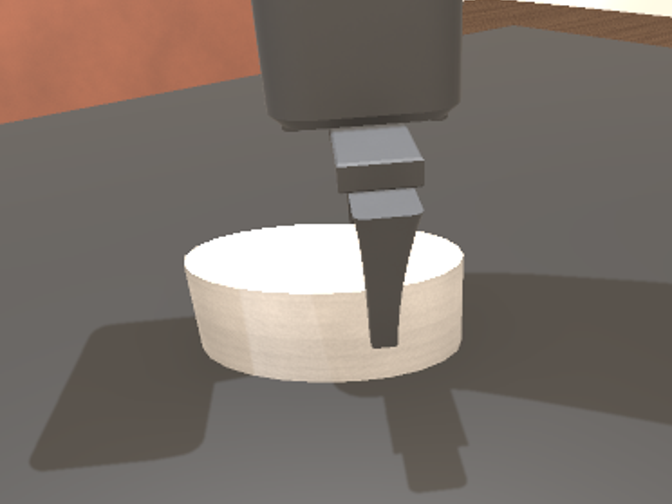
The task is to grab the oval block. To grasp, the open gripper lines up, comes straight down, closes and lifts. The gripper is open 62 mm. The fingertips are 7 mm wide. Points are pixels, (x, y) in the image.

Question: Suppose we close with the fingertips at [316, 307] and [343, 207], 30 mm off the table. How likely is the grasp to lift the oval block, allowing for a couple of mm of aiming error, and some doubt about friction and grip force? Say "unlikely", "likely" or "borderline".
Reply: borderline
